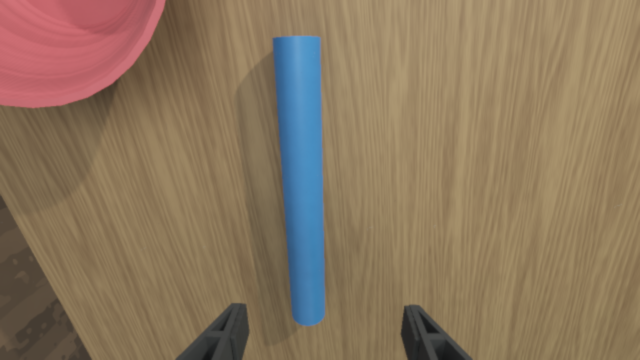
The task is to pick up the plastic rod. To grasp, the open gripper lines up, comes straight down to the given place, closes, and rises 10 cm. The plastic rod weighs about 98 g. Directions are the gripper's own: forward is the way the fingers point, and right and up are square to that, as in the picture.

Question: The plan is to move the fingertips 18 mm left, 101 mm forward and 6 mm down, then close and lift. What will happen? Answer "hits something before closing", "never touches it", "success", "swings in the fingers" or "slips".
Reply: success

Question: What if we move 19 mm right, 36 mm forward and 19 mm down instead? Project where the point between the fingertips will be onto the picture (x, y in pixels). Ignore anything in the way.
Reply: [361, 291]

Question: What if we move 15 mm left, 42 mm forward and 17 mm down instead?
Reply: [296, 279]
